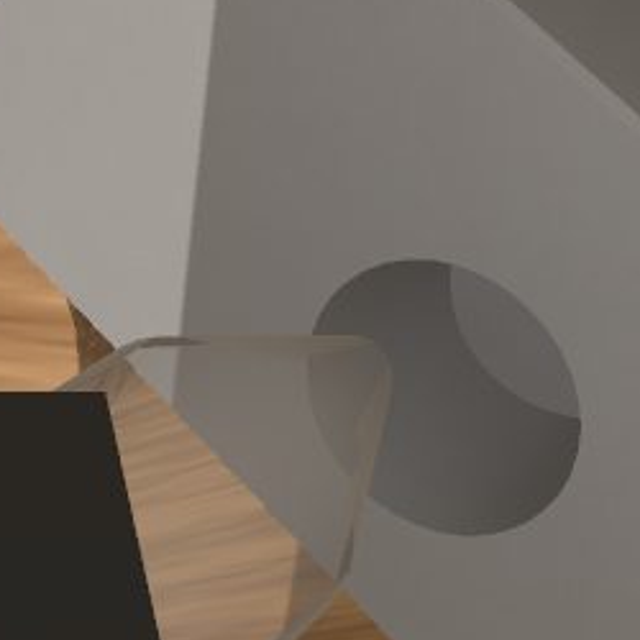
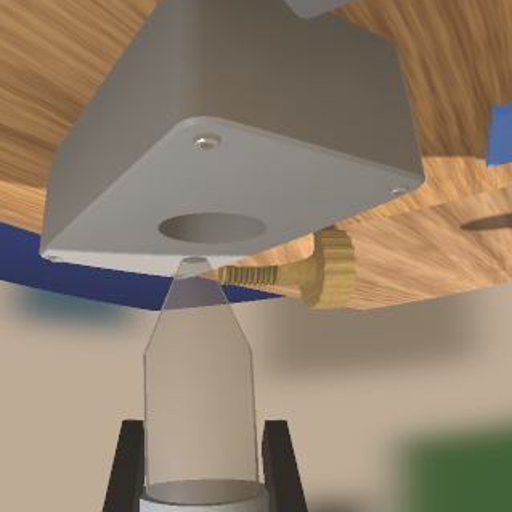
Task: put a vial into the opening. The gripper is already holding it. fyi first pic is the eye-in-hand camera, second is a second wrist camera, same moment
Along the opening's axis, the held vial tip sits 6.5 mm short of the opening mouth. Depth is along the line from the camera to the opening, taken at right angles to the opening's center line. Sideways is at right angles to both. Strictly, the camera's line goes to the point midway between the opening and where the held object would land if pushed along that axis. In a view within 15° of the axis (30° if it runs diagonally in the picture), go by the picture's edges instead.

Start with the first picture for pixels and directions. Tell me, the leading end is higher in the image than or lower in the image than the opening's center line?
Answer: Higher

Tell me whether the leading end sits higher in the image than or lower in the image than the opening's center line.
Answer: Higher

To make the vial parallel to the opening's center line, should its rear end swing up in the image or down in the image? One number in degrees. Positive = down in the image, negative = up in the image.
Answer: -2

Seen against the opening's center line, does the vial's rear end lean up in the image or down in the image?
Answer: Down
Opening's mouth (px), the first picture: (434, 401)
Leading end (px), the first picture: (359, 369)
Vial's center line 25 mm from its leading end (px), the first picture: (190, 502)
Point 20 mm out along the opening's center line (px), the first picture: (312, 495)
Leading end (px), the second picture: (194, 260)
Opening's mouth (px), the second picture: (212, 229)
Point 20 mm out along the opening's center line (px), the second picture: (212, 312)
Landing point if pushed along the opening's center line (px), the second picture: (194, 234)
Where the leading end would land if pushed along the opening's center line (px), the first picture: (397, 343)

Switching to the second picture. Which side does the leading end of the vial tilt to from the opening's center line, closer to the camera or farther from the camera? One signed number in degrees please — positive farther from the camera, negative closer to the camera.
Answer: 1

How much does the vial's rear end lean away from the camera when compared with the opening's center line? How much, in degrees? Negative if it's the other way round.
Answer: -1

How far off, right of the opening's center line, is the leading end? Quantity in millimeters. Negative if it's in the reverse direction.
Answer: -4
